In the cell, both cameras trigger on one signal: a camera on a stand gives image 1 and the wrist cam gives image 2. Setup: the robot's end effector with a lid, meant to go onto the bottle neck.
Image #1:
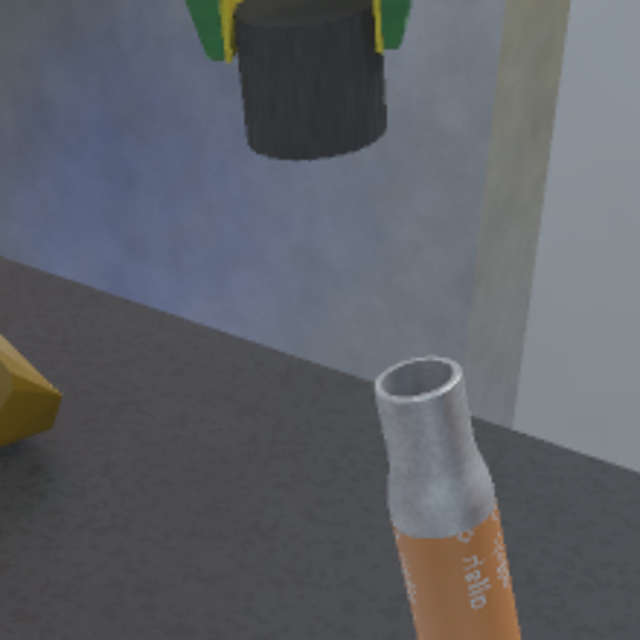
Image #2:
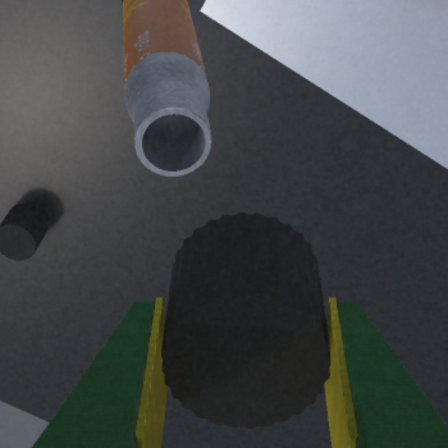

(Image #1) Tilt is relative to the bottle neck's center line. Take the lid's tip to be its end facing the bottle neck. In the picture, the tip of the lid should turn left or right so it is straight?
right

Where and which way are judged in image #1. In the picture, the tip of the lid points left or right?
left

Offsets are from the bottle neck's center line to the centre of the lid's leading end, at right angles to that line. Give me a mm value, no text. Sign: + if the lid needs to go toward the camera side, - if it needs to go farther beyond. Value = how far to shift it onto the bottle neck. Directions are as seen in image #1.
3

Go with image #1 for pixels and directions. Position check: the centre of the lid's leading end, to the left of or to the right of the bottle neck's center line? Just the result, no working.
Left

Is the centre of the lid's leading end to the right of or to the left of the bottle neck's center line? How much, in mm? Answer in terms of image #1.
Left, 8 mm

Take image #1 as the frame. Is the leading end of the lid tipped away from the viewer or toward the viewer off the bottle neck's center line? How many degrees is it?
Away, 1 degree

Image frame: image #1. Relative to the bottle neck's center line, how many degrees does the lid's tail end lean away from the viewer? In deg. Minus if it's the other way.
-1
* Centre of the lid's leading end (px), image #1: (316, 133)
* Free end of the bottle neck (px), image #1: (417, 378)
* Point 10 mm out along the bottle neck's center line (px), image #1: (406, 328)
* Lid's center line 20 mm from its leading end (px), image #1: (306, 8)
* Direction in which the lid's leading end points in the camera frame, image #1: [0.12, 0.77, 0.62]
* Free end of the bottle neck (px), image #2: (173, 143)
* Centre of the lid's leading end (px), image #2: (245, 275)
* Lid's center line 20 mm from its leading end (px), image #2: (245, 360)
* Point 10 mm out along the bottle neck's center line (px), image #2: (176, 165)
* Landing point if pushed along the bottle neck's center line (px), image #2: (215, 147)
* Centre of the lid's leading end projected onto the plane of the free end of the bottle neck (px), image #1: (371, 380)
